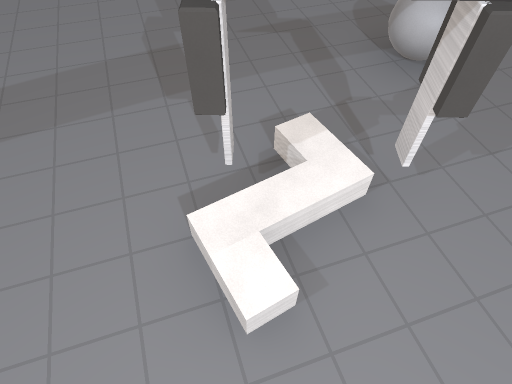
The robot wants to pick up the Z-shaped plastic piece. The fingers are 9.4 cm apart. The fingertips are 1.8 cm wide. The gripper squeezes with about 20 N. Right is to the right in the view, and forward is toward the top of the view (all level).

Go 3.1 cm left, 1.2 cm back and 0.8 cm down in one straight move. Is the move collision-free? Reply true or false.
false
